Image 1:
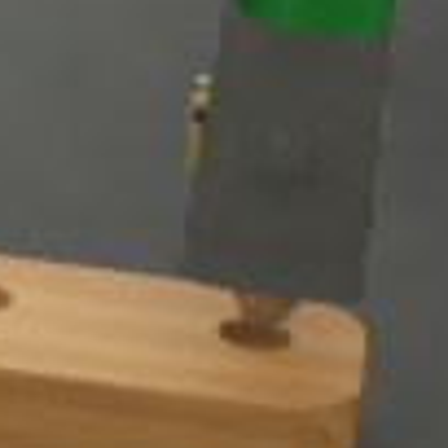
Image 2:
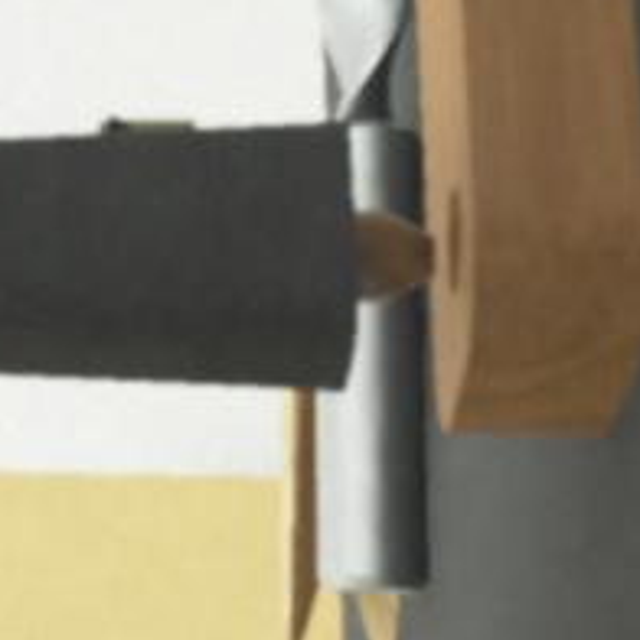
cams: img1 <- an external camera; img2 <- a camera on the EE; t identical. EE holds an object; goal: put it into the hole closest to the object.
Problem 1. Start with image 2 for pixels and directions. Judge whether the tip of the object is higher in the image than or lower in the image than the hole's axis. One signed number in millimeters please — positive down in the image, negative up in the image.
1.0

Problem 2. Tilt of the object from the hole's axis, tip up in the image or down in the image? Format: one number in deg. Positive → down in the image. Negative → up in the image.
0

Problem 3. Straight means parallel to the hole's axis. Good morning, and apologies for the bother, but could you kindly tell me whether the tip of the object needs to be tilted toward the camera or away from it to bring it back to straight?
Toward

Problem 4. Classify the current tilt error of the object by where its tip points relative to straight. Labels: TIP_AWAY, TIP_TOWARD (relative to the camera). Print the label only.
TIP_AWAY
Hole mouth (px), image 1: (255, 333)
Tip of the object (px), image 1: (262, 328)
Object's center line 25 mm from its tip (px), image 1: (303, 54)
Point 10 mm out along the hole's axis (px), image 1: (269, 228)
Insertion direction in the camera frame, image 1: [-0.06, 0.92, 0.38]
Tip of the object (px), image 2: (433, 256)
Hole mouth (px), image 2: (453, 240)
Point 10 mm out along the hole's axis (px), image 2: (287, 241)
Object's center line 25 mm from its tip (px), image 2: (32, 257)
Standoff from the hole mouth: 1.1 mm
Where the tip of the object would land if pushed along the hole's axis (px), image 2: (452, 256)
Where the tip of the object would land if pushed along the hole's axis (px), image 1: (260, 339)
